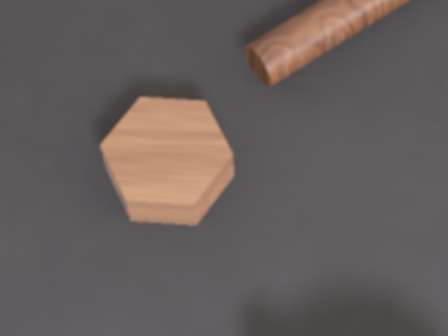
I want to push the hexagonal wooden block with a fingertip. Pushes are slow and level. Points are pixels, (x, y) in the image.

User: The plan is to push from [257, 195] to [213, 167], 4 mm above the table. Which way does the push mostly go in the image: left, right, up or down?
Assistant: left

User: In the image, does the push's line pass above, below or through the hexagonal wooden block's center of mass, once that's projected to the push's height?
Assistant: Above it

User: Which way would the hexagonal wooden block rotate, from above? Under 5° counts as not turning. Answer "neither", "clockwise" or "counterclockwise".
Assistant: counterclockwise
